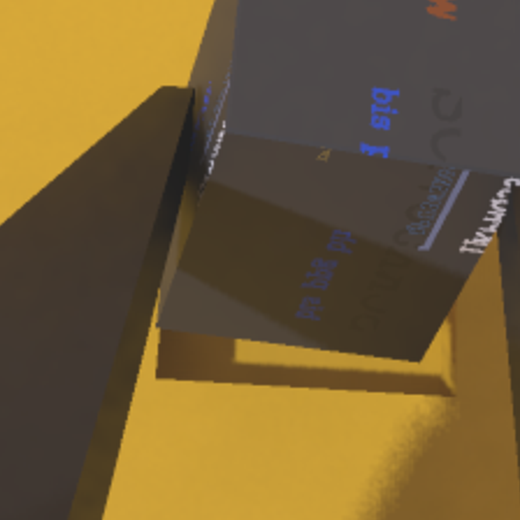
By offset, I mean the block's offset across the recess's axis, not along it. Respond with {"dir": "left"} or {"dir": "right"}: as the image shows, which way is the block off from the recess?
{"dir": "left"}
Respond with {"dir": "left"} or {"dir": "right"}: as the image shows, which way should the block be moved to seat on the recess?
{"dir": "right"}
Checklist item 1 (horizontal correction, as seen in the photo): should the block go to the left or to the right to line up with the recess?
Right
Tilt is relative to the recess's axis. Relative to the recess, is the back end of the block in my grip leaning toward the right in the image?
Yes
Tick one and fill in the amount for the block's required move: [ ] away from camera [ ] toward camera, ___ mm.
Away from camera, 4 mm
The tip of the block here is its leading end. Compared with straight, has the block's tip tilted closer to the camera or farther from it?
Closer to the camera.
